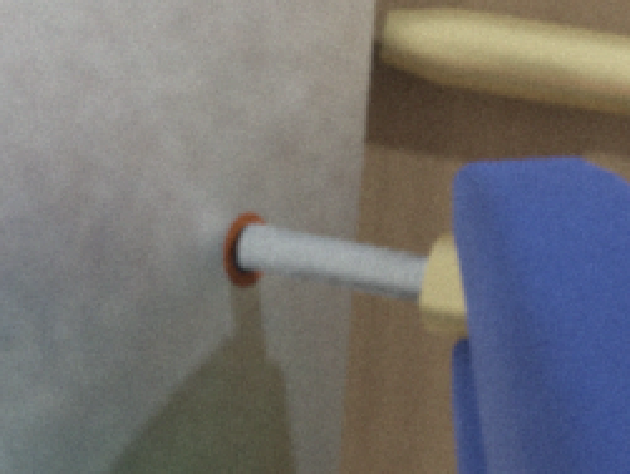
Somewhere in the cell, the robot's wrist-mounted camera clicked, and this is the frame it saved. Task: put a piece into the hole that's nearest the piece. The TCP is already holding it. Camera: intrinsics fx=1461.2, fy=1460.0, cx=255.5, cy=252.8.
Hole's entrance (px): (246, 250)
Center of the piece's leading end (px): (243, 245)
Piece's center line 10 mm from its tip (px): (348, 265)
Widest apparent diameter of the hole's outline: 50 px
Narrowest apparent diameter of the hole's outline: 30 px
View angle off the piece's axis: 65°
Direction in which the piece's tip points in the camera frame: [-0.89, -0.17, 0.42]
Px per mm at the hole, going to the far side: 6.8
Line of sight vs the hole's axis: 53°
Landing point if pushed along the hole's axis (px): (239, 244)

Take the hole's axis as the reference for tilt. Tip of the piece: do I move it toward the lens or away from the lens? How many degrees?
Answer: Away from the lens, 12°

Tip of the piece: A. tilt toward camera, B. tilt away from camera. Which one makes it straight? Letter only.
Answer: B

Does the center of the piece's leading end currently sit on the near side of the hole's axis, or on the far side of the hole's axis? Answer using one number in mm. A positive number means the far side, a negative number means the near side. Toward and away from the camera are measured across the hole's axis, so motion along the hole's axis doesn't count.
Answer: -1.1

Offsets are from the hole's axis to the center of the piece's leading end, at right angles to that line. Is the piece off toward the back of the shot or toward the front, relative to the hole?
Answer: Toward the front

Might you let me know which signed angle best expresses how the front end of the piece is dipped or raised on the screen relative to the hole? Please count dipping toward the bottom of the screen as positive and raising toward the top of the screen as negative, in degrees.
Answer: -4°

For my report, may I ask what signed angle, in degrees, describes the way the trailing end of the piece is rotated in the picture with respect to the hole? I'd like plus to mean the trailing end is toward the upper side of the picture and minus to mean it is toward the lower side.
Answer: -4°
